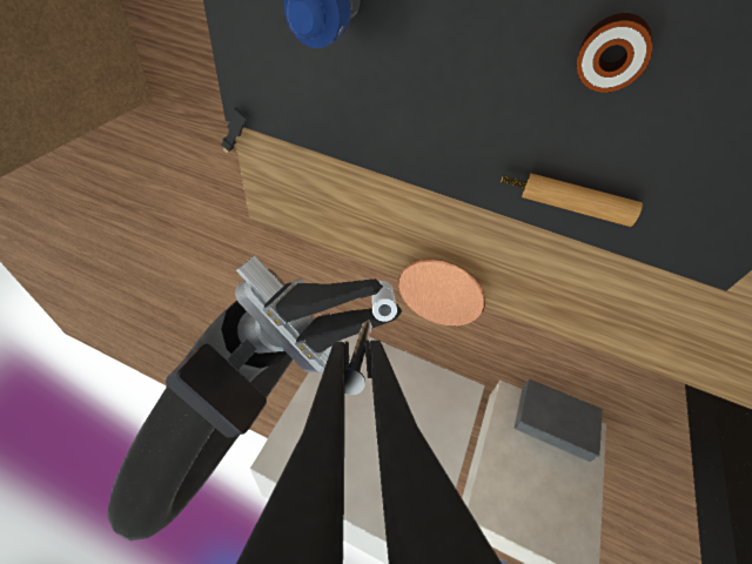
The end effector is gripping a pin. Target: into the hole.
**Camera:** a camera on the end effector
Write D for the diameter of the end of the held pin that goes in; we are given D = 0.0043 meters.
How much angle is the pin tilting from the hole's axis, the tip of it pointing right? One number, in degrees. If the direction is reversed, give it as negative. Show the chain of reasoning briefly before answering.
Tip at x=368, y=320
50 mm back along its center line: x=350, y=381
If it were straight, that would be at x=370, y=380
The difference has a component of 19.5 px left
At about 3.07 px/mm, that's 19.5 / 3.07 = 6.4 mm
Its back end leans asin(6.4 / 50) = 7° that way, so its tip points right
Final answer: 7
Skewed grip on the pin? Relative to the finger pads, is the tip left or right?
right
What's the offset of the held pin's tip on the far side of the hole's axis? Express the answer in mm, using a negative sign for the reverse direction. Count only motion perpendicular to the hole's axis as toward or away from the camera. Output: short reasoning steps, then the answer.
Tip at x=368, y=320, hole at x=384, y=310
Gap along the axis ≈ 25.2 mm
Pushed straight in, it lands at x=368, y=300
Its miss has a component of 10.8 px toward the camera
Scale that way ≈ 1.85 px/mm
Offset = 10.8 / 1.85 = 5.8 mm
Final answer: -5.8
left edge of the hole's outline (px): x=378, y=310
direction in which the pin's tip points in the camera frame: [0.12, -0.32, 0.94]
